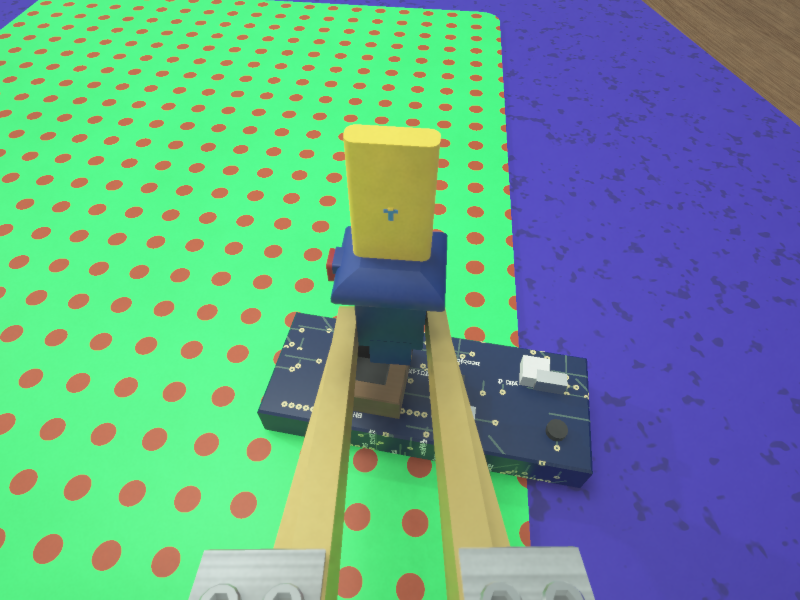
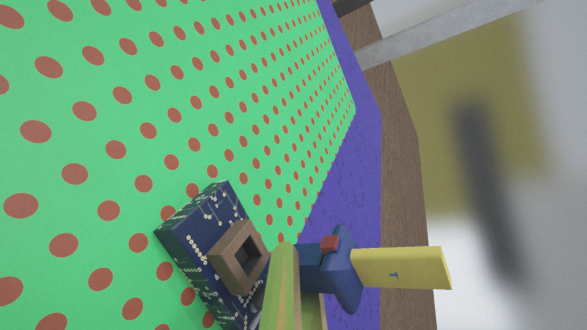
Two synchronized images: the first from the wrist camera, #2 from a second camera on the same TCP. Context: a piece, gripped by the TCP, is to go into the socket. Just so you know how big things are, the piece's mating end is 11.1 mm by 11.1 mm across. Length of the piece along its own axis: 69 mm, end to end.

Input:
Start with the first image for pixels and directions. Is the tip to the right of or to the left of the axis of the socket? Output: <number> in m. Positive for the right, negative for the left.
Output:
0.007
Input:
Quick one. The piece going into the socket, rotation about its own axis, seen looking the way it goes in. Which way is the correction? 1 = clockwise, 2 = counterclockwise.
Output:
1
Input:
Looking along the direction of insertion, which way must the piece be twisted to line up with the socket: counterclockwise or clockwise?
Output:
clockwise
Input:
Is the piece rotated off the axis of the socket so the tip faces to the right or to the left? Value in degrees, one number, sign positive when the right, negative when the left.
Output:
0
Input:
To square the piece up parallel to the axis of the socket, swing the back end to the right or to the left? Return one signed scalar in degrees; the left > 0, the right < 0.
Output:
0
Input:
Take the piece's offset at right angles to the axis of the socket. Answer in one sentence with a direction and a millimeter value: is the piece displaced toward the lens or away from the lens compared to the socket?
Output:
It is displaced 2 mm toward the lens.
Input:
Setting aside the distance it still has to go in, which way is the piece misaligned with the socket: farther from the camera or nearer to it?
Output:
Nearer
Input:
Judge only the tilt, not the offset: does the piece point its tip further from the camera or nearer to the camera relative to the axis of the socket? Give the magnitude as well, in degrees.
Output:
0°
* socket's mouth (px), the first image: (367, 361)
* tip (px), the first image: (392, 348)
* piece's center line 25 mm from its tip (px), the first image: (392, 292)
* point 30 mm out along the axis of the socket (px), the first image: (363, 300)
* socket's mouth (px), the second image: (249, 255)
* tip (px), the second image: (273, 268)
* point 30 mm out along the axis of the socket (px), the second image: (305, 253)
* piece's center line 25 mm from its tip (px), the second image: (323, 268)
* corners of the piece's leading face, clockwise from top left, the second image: (272, 250), (283, 266), (274, 285), (262, 270)
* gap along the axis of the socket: 0.010 m
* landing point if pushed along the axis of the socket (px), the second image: (256, 268)
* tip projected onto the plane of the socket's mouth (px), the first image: (392, 366)
